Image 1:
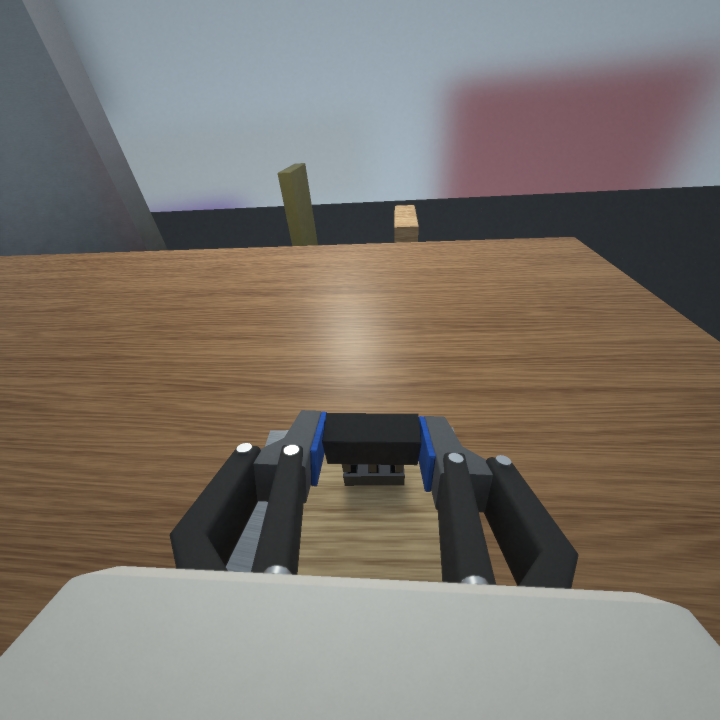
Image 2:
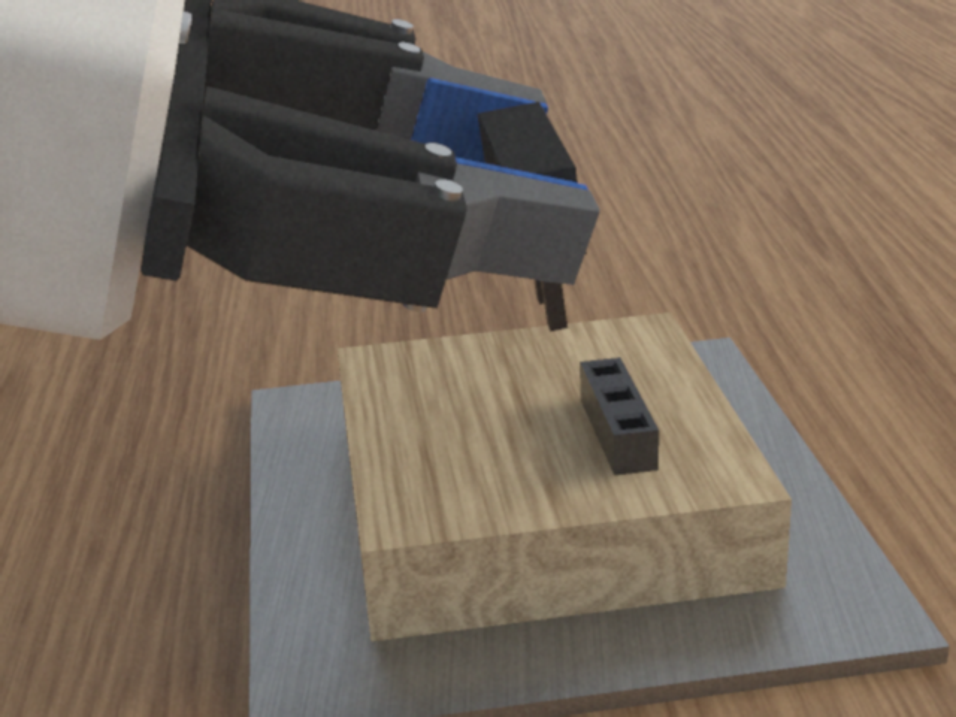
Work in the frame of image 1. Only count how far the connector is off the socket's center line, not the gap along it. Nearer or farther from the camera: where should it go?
farther
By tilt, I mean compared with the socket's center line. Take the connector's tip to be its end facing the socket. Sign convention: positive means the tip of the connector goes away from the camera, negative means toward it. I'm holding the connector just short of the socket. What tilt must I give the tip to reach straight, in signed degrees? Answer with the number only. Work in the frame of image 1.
-6.3
